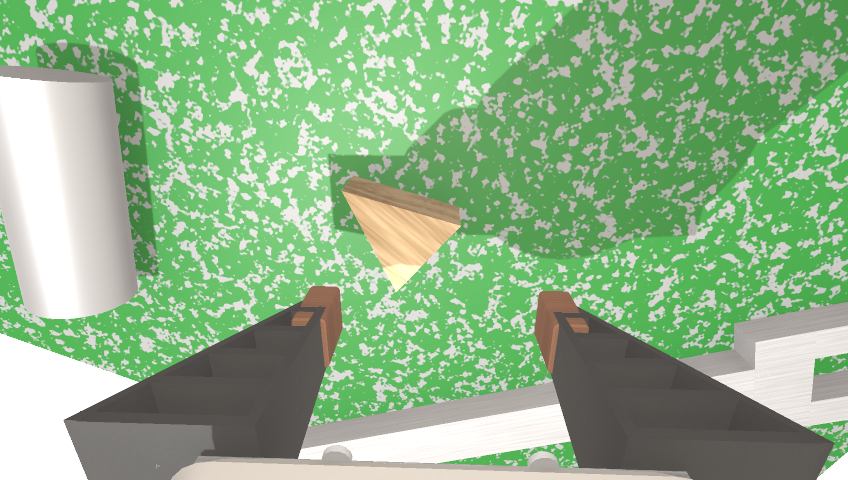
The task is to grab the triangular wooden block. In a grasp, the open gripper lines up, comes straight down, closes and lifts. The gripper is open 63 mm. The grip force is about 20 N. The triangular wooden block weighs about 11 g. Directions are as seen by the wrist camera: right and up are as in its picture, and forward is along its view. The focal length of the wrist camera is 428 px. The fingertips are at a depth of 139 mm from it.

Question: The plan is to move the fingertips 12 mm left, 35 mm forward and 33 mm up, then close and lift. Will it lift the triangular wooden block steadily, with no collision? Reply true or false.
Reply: true

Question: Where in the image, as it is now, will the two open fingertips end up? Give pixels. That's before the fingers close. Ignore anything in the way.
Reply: (329, 212) and (484, 215)
